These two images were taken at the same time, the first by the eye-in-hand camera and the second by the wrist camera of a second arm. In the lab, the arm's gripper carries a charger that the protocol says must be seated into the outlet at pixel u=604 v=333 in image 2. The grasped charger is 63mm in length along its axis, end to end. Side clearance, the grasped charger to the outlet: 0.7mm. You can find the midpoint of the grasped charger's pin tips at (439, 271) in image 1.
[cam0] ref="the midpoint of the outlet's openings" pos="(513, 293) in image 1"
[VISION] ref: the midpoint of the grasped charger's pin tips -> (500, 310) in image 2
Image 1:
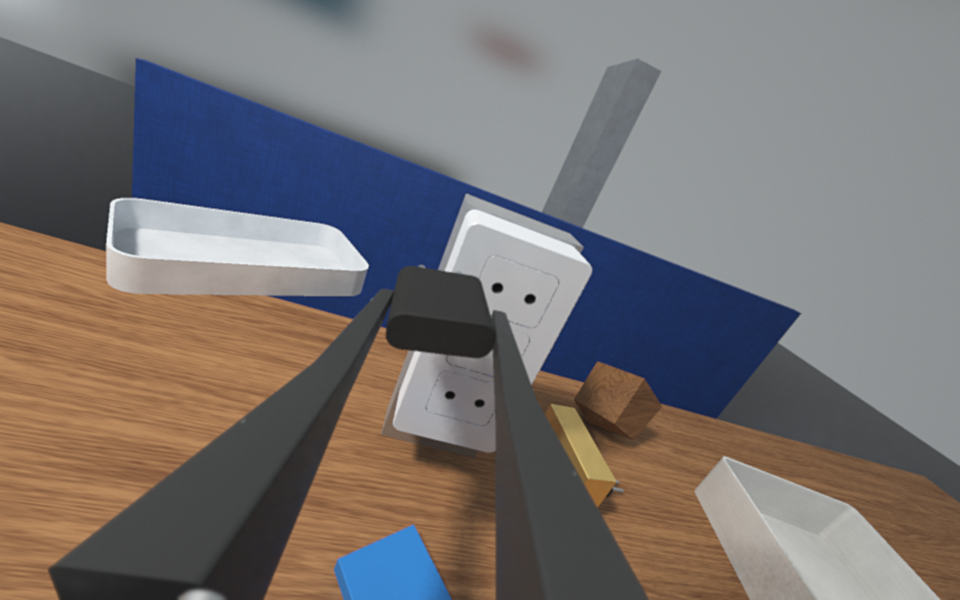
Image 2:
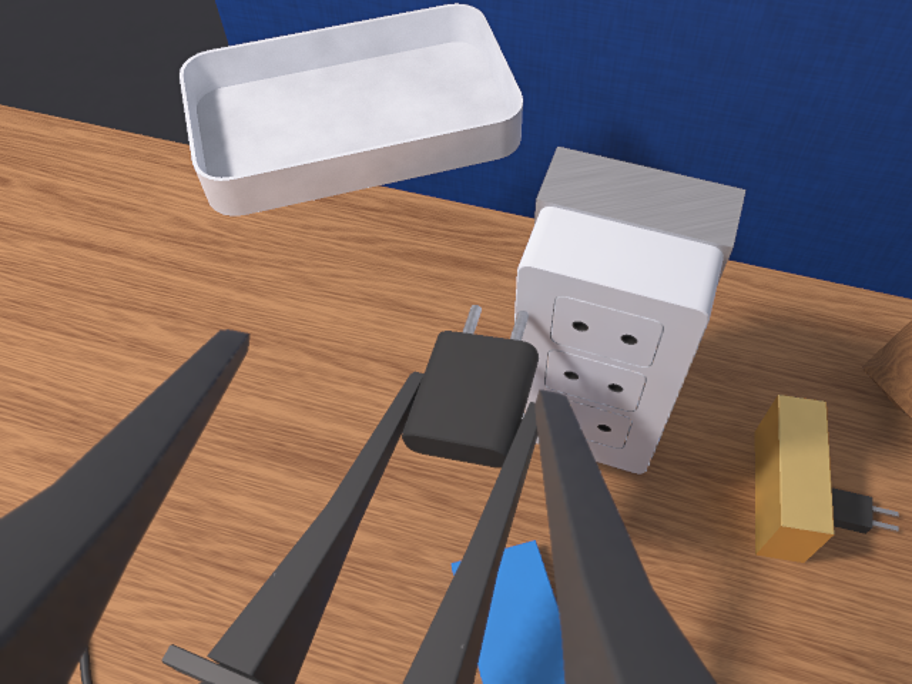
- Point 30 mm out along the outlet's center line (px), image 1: (522, 320)
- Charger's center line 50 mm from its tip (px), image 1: (441, 319)
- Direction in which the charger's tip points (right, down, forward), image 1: [-0.10, -0.43, 0.90]
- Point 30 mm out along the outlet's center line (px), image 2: (584, 398)
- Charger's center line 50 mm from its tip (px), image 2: (464, 420)
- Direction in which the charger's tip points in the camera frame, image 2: [0.27, -0.81, 0.51]
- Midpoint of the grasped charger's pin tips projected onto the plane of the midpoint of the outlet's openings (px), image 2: (501, 306)
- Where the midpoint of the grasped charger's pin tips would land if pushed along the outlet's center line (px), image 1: (439, 270)
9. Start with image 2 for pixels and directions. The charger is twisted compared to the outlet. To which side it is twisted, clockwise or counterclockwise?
Counterclockwise
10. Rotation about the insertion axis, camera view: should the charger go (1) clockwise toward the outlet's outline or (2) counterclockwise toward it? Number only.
1
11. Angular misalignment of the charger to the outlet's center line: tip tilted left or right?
Left
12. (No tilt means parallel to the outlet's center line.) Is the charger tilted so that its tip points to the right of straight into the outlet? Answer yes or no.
no
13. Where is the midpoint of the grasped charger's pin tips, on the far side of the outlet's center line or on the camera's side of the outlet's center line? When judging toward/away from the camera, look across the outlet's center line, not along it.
Far side
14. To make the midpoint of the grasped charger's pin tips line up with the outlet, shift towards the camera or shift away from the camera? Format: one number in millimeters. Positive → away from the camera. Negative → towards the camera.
-5.7
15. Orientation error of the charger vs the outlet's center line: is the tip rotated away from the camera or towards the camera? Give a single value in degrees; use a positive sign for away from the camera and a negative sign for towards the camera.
+1
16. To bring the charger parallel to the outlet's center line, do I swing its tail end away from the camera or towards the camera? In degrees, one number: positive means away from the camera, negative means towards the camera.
+1
